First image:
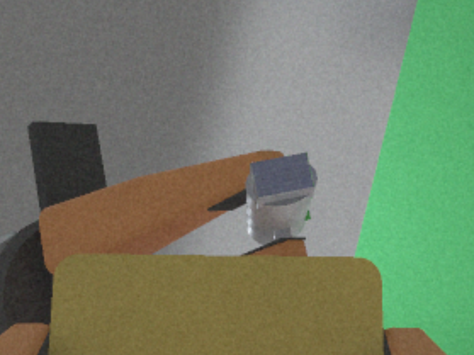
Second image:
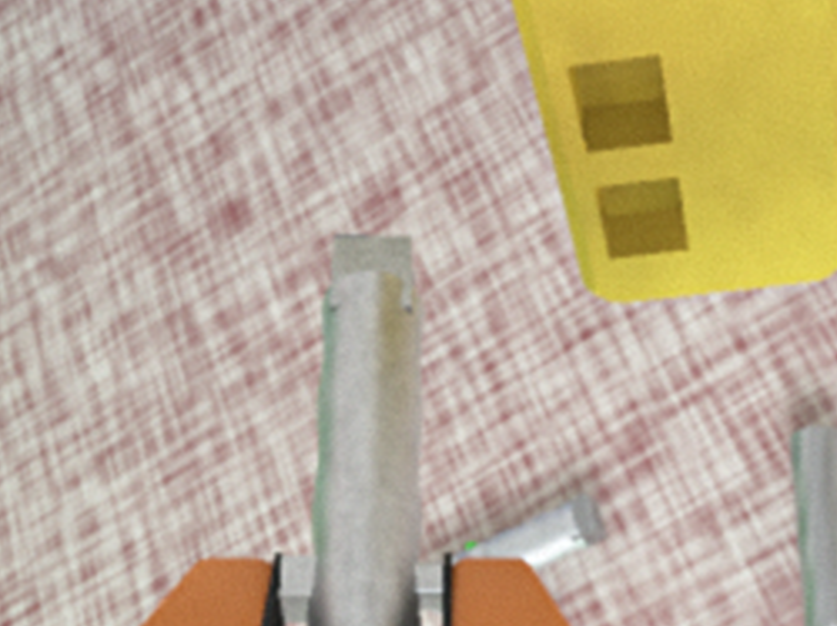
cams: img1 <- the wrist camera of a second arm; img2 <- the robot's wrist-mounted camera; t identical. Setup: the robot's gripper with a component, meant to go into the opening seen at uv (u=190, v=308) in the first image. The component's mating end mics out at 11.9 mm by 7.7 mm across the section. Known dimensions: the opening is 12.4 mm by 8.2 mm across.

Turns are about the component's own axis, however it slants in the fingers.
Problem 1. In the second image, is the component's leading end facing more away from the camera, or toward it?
away
